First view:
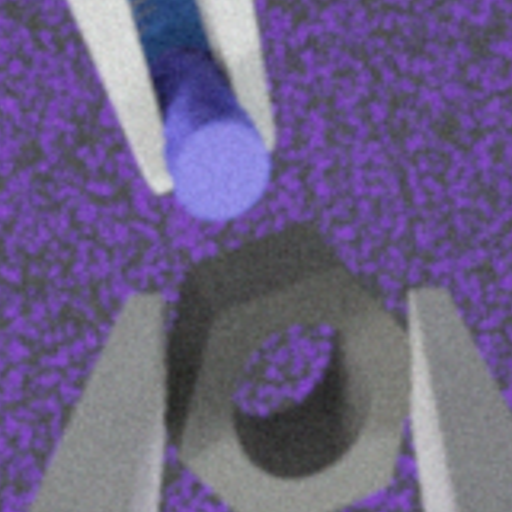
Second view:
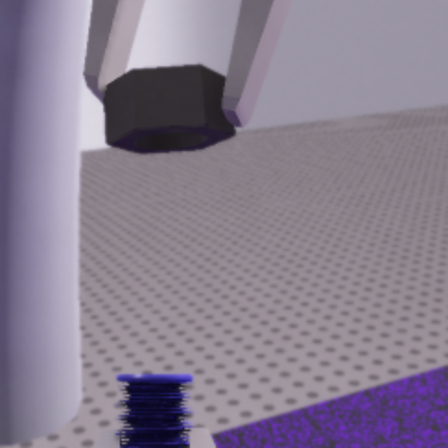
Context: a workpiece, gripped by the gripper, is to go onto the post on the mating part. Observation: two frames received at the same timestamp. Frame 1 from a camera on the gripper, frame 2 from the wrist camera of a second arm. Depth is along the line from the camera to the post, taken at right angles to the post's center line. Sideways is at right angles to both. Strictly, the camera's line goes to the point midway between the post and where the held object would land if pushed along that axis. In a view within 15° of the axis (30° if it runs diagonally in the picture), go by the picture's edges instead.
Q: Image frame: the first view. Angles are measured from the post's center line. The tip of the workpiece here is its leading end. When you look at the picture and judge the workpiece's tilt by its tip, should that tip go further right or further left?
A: The tip should go further right.
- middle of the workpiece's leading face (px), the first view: (269, 342)
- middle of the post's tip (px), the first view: (222, 171)
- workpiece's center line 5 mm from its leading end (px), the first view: (288, 376)
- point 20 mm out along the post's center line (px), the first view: (269, 275)
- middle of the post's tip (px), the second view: (154, 374)
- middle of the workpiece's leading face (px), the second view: (170, 141)
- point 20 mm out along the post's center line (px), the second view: (155, 210)
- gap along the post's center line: 29.4 mm
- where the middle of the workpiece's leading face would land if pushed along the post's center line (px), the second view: (172, 374)
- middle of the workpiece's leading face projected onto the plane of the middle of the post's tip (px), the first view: (199, 174)
